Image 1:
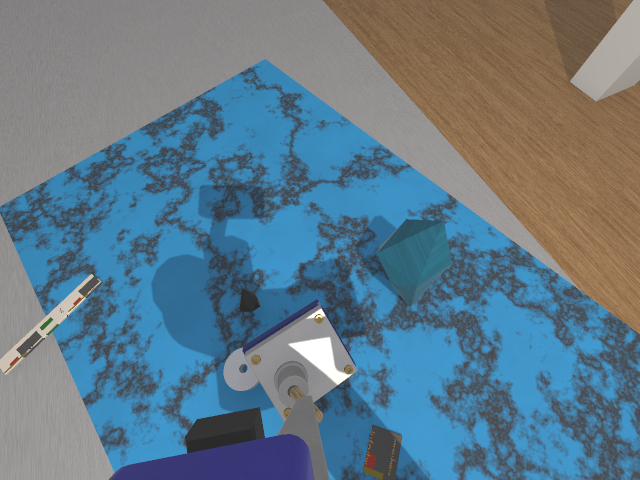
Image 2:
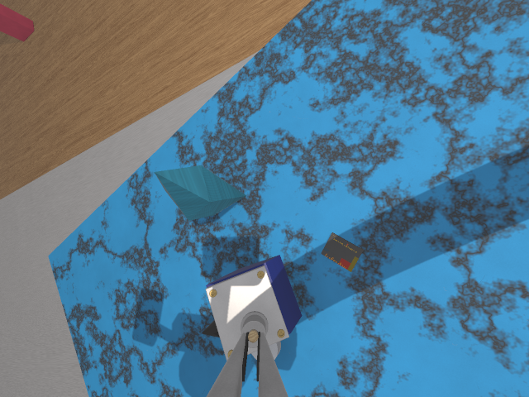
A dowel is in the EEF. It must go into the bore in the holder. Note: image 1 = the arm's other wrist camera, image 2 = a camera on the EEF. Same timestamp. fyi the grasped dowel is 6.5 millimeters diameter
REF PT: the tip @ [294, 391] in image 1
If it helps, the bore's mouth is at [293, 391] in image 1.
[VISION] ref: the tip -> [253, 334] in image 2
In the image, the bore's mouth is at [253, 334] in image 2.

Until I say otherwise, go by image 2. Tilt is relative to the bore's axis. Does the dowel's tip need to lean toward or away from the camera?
It needs to lean toward the camera.
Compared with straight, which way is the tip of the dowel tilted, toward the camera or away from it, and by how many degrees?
Away from the camera, 16°
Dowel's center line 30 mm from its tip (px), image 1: [315, 415]
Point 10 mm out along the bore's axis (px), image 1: [295, 399]
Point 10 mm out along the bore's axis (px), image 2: [253, 339]
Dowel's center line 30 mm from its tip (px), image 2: [253, 336]
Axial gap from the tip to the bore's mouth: 0.0010 m
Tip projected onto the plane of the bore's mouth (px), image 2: [253, 333]
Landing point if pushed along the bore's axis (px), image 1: [294, 391]
